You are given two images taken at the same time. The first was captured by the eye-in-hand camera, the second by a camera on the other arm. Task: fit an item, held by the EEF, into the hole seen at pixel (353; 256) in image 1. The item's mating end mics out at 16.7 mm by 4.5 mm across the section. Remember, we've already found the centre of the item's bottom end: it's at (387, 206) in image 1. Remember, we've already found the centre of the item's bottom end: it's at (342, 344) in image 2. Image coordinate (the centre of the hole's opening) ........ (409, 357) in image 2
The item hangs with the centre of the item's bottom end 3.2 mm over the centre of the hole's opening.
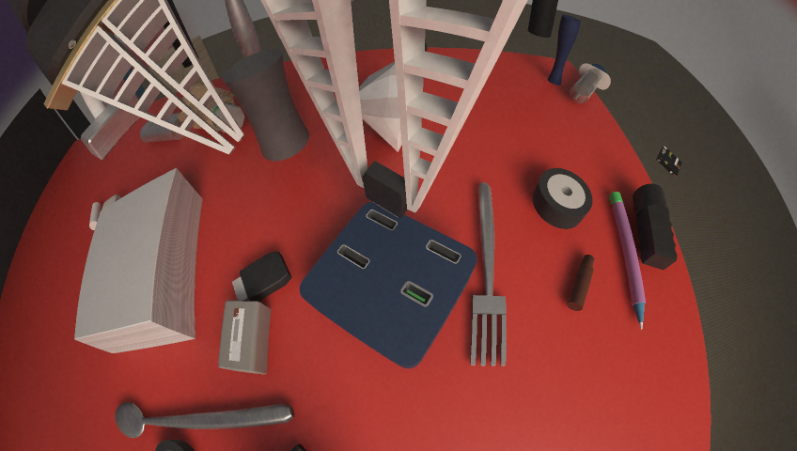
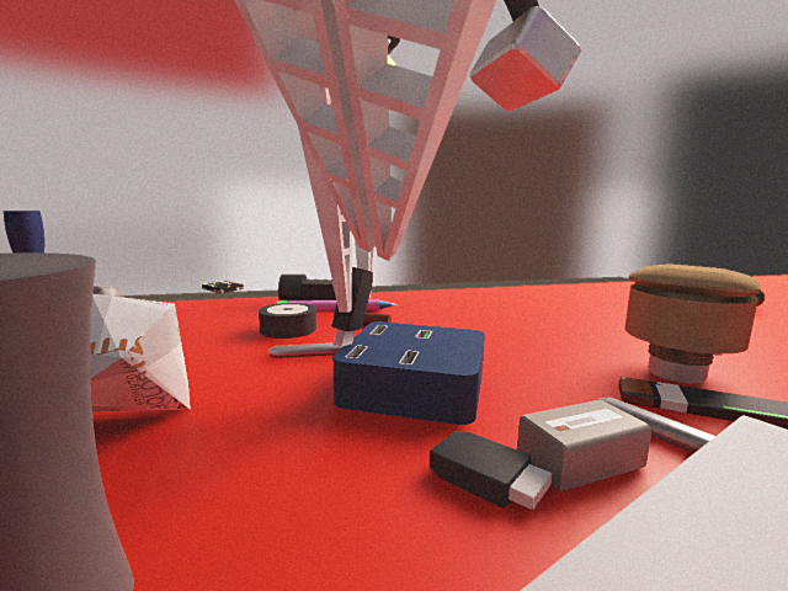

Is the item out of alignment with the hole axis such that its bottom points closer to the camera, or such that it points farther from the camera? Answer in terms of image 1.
Farther

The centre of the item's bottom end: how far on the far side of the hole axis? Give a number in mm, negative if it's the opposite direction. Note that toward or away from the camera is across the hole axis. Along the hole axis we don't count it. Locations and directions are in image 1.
+21.8

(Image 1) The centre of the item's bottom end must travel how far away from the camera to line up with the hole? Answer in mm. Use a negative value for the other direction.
-21.8
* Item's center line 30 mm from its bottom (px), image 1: (387, 183)
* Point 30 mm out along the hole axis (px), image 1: (339, 225)
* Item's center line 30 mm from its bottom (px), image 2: (357, 283)
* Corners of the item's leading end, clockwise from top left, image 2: (332, 344), (344, 341), (352, 344), (341, 347)
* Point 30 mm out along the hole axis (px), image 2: (411, 294)
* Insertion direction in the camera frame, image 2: [-0.02, 0.98, 0.21]
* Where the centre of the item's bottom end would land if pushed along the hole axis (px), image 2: (342, 350)
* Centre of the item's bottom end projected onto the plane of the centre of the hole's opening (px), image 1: (388, 210)
